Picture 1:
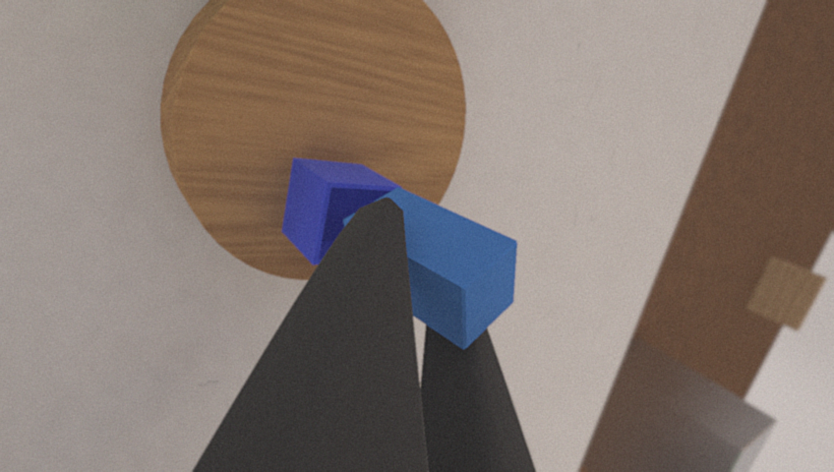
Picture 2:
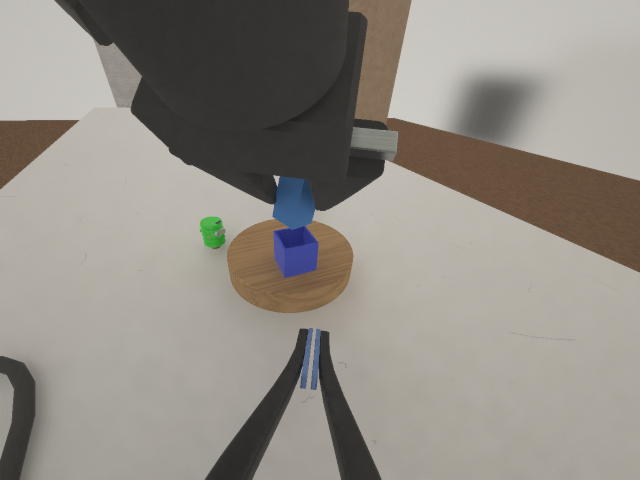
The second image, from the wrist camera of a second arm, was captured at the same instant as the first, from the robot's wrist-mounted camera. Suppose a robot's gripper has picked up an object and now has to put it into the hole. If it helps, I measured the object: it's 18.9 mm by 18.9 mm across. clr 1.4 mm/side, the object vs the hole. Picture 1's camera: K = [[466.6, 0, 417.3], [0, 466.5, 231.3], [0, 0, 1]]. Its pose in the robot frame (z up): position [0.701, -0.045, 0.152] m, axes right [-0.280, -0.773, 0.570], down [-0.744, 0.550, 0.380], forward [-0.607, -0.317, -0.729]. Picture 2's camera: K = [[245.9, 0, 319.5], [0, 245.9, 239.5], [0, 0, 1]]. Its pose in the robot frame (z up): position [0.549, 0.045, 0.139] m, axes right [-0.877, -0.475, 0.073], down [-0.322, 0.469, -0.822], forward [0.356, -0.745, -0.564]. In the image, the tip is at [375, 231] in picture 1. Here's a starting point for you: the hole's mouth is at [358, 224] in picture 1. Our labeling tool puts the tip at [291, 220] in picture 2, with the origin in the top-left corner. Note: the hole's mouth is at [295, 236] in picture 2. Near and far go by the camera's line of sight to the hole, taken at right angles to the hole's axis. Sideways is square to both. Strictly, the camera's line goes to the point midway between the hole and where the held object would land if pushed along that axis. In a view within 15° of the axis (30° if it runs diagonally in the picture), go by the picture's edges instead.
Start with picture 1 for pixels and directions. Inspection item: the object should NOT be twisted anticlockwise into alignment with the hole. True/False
True

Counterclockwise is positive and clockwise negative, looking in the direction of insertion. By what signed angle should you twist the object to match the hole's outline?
-26°

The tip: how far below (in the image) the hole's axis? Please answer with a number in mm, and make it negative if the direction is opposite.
-1.4

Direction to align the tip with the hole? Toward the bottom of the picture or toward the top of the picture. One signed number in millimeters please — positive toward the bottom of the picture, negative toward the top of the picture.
+1.4

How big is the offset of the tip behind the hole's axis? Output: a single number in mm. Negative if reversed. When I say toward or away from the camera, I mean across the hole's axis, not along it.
-2.9

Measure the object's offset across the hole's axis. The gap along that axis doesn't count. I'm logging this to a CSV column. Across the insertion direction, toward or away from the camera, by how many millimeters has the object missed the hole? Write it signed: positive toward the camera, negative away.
2.9

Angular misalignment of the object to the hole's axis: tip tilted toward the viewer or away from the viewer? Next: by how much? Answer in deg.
Toward, 10°

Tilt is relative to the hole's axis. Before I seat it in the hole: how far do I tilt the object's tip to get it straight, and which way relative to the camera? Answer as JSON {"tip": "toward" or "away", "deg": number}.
{"tip": "away", "deg": 10}

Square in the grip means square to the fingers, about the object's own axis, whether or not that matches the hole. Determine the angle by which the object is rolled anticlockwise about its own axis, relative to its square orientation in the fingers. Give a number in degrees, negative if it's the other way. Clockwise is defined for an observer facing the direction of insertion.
-30
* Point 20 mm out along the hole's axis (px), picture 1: [395, 253]
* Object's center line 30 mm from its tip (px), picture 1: [462, 280]
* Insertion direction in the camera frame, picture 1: [-0.57, -0.38, 0.73]
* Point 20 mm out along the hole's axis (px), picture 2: [296, 211]
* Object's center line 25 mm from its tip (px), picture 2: [300, 185]
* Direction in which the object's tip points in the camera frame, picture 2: [-0.26, 0.84, 0.47]
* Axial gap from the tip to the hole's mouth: 11.4 mm
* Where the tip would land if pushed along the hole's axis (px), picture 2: [291, 235]
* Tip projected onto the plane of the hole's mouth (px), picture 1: [355, 216]
